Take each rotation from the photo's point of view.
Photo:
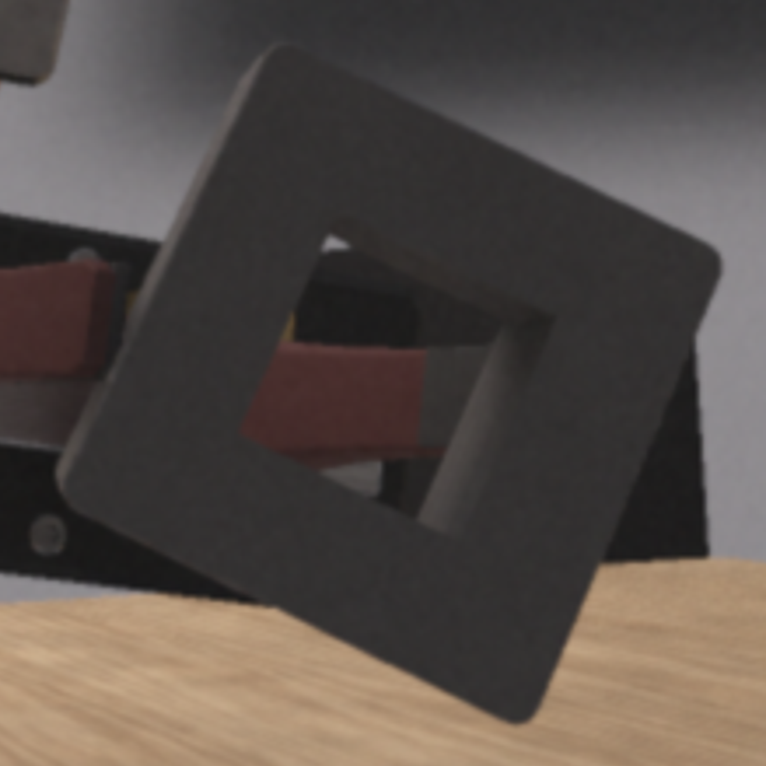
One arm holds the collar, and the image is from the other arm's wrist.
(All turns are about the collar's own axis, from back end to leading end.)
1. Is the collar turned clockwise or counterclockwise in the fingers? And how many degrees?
Clockwise, 17 deg

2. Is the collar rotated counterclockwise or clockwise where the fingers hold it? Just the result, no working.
Clockwise
